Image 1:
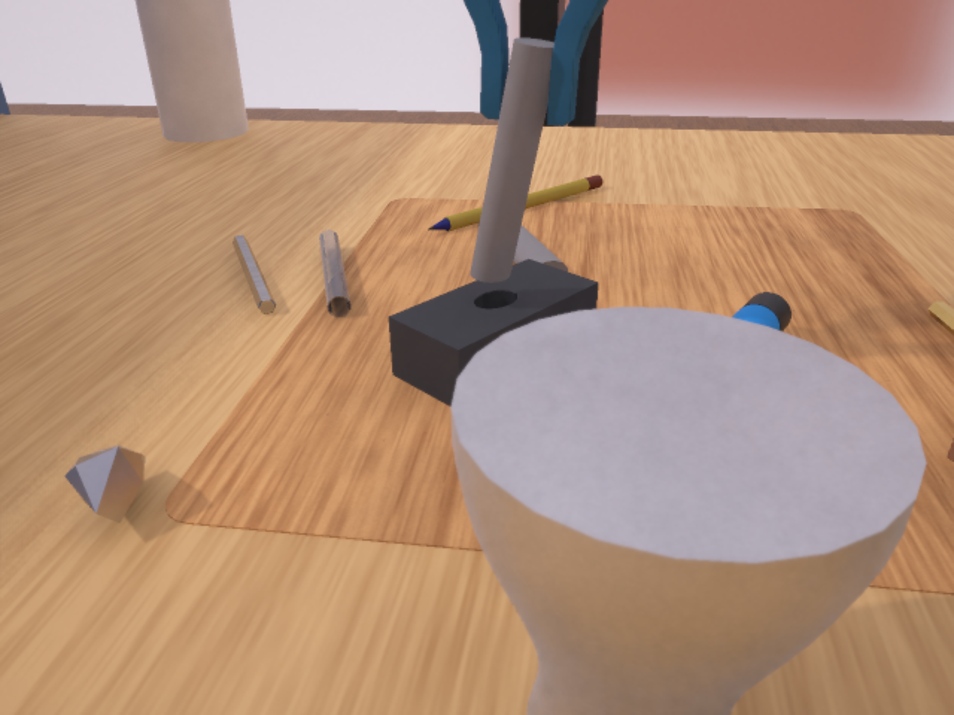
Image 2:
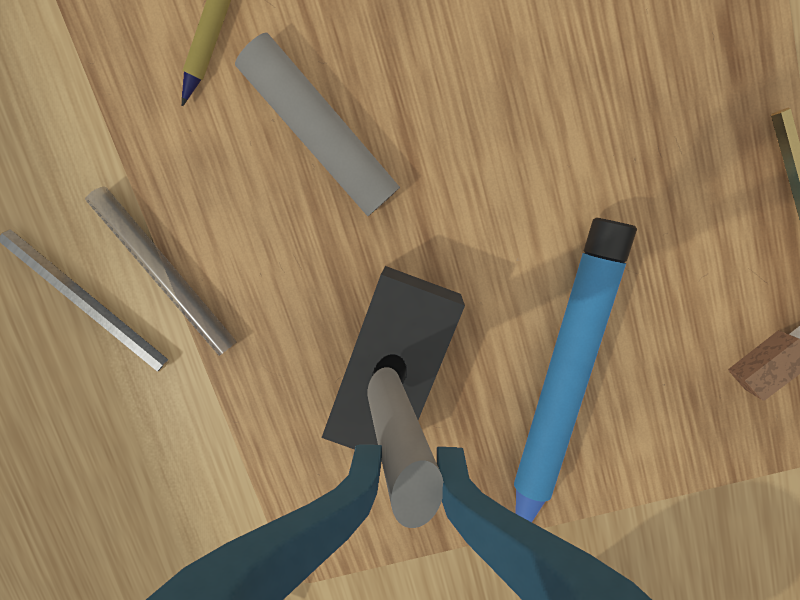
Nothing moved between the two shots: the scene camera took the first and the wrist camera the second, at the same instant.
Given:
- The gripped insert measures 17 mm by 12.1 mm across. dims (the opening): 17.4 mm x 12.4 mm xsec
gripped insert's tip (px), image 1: (490, 273)
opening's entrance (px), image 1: (495, 299)
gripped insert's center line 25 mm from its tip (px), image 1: (504, 203)
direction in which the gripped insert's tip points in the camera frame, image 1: [-0.16, 0.84, 0.52]
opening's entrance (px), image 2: (389, 375)
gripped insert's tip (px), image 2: (384, 389)
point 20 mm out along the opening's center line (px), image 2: (385, 395)
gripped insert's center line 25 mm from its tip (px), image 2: (392, 415)
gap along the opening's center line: 10 mm
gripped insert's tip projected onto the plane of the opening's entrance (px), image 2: (386, 379)
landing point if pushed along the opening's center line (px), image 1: (490, 300)
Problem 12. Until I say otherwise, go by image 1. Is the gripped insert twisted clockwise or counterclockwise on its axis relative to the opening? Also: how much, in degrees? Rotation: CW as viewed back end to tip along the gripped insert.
9° counterclockwise
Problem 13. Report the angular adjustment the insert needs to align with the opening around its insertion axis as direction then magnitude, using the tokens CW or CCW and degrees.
CW 9
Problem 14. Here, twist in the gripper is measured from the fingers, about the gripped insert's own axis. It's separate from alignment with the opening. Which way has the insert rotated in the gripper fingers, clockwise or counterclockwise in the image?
Clockwise
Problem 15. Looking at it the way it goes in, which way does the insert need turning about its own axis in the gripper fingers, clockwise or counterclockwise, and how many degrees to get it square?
10° counterclockwise
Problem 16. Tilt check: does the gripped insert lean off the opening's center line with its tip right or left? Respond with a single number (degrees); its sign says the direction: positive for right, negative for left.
-11
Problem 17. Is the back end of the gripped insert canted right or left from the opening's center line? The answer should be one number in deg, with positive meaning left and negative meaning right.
-11
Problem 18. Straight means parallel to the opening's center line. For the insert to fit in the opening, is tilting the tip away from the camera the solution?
No
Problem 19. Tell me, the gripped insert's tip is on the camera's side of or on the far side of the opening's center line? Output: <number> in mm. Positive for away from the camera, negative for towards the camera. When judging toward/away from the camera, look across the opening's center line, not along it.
-1
